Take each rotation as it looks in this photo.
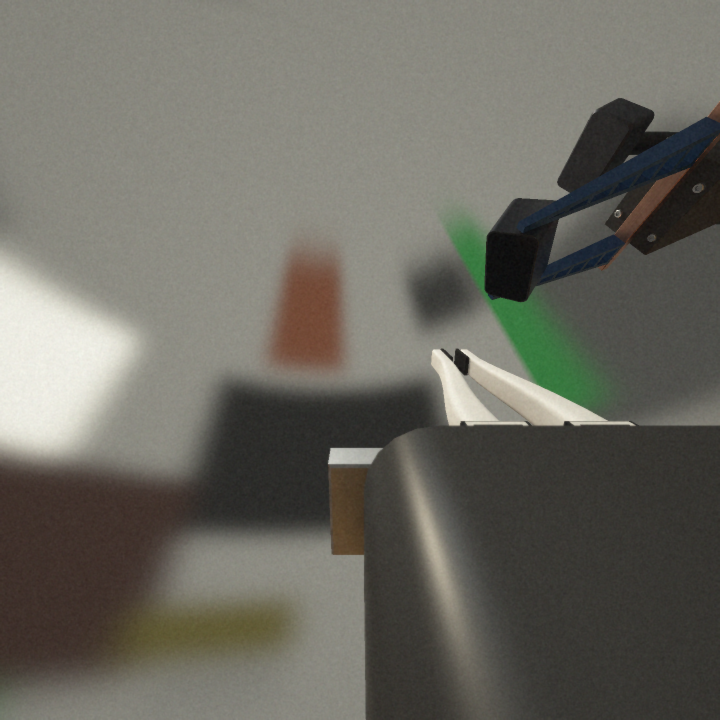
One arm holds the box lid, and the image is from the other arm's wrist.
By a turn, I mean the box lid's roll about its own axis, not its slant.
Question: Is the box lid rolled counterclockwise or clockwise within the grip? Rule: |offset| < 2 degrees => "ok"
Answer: Counterclockwise
